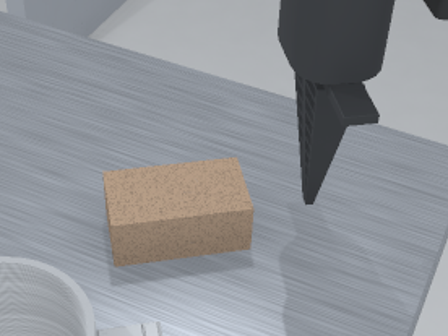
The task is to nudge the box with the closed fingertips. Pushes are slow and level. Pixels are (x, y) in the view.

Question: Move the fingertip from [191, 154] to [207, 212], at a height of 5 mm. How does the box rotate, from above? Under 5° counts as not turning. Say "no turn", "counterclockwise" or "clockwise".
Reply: clockwise
